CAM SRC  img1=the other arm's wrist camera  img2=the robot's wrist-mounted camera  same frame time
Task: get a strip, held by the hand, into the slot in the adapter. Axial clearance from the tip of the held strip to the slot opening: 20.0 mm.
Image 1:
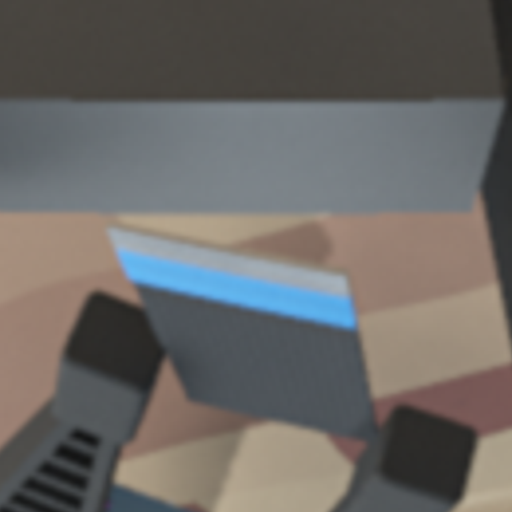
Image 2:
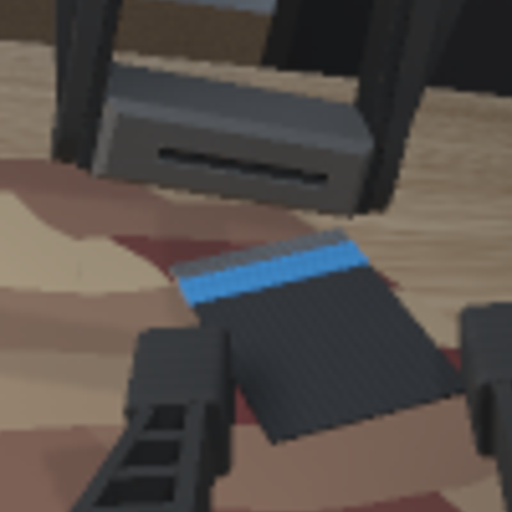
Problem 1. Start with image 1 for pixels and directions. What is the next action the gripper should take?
Tilt the strip's tail end 9.7° left and 2.2° away from the camera, pivoting on its tip. Roll it 18.5° clockwise, as seen from its tail end. Move the strip 2.4 mm toward the camera. Then slide it straight in.
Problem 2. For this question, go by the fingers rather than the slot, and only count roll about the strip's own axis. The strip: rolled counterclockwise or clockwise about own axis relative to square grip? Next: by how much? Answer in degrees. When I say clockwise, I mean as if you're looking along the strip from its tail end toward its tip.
clockwise, 0.8°
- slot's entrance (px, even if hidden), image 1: [230, 151]
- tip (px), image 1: [223, 248]
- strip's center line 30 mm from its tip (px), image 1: [270, 386]
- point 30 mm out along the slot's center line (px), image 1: [228, 320]
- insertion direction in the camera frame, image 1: [0.01, -0.67, -0.74]
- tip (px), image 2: [256, 249]
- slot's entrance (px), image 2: [243, 168]
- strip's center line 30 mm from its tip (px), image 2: [340, 369]
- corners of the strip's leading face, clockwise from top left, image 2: [170, 265], [339, 227], [340, 233], [171, 271]
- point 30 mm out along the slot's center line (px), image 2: [276, 270]
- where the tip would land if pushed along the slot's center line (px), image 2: [236, 183]
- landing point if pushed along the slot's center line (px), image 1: [223, 125]
